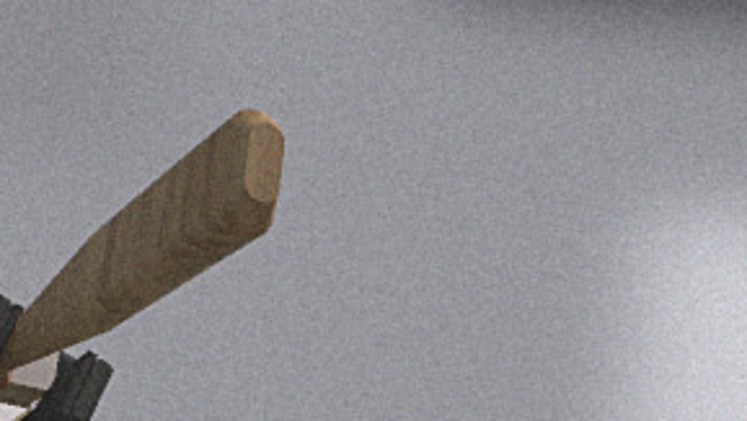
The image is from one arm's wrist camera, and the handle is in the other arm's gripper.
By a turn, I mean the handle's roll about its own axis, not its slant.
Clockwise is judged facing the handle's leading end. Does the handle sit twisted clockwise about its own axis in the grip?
no
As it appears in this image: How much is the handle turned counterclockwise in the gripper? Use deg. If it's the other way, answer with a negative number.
20
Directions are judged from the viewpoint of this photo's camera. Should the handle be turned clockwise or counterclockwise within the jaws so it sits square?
clockwise
